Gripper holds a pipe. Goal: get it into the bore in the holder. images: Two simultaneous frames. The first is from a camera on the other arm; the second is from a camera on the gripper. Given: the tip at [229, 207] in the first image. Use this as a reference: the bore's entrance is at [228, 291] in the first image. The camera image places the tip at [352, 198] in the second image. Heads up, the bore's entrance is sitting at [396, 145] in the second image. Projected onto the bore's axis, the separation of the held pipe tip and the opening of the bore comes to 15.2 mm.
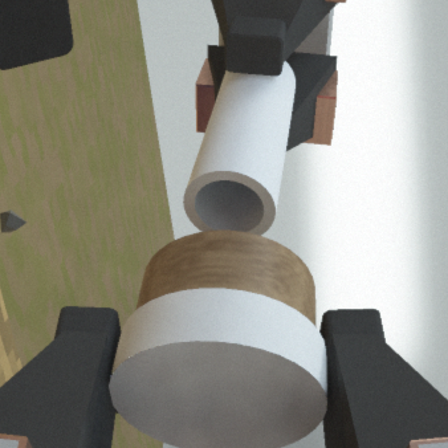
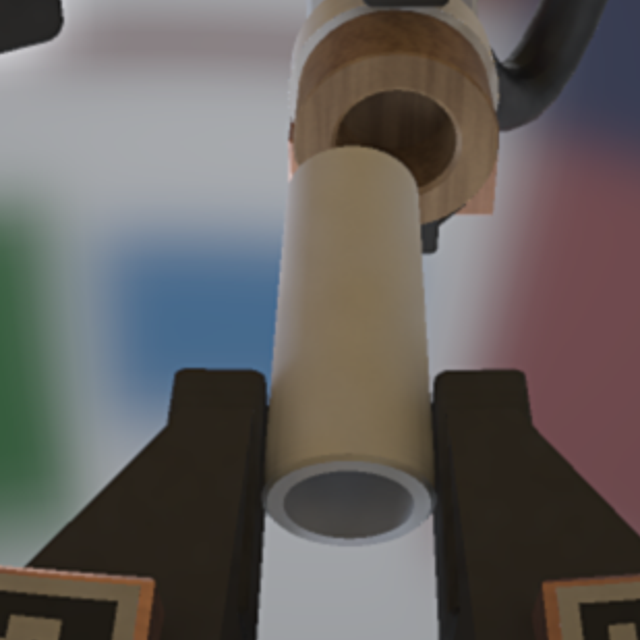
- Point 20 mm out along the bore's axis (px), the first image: [236, 216]
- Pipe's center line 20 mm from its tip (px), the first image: [244, 146]
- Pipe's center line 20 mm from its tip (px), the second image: [351, 307]
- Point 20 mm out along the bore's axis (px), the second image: [401, 227]
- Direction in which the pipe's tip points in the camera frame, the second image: [0.03, -0.60, 0.80]
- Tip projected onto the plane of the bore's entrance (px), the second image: [353, 138]
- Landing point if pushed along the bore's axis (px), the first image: [222, 266]

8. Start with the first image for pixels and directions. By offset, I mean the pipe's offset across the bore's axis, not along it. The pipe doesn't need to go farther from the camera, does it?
Yes, it does.

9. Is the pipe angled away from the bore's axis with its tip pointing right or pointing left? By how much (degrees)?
5° left

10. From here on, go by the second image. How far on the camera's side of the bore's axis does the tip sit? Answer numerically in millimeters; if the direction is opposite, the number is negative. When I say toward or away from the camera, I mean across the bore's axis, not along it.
1

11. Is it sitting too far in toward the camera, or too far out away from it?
Too far in toward the camera

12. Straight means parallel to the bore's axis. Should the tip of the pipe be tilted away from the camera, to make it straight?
Yes

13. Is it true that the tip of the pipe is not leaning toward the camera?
No
